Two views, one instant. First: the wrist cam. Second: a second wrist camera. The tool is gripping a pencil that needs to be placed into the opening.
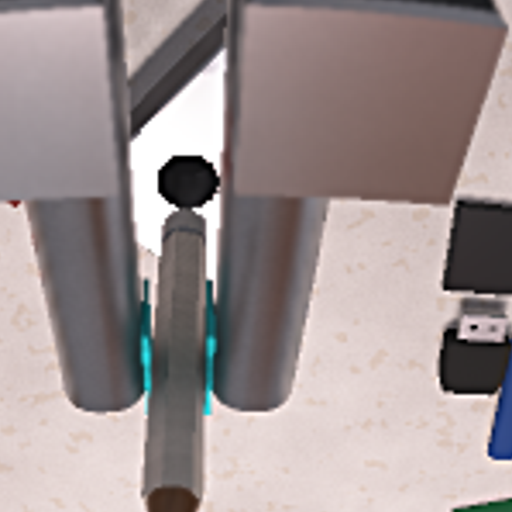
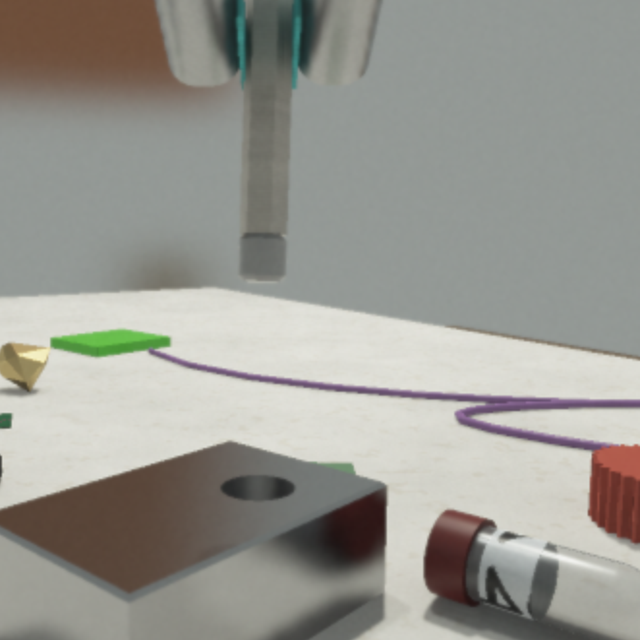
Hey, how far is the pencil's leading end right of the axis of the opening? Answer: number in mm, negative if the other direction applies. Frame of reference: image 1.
-0.7
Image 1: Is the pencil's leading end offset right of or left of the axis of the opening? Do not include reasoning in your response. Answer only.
left
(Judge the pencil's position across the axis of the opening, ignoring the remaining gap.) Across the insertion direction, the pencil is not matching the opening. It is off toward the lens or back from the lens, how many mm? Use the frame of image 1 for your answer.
Toward the lens, 9.3 mm.
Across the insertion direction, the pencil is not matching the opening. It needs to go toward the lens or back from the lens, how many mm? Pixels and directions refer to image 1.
Back from the lens, 9.3 mm.
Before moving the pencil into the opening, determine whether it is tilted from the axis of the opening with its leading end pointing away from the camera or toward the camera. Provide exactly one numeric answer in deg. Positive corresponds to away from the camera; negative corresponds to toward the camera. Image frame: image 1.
-7
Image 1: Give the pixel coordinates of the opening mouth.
(187, 181)
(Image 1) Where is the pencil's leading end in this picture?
(185, 224)
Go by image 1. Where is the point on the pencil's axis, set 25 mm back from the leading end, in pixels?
(181, 300)
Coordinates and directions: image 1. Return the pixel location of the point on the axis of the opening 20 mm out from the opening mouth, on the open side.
(188, 217)
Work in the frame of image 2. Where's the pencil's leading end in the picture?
(261, 281)
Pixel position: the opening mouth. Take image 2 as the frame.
(257, 487)
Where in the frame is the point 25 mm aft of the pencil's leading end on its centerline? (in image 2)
(265, 146)
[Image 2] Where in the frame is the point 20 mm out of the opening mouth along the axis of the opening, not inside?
(258, 391)
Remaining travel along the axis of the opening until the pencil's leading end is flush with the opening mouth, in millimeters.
42.9 mm
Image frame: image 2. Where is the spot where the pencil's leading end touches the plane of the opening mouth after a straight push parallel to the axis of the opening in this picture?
(260, 504)
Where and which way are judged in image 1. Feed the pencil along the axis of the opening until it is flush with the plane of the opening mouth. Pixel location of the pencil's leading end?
(184, 146)
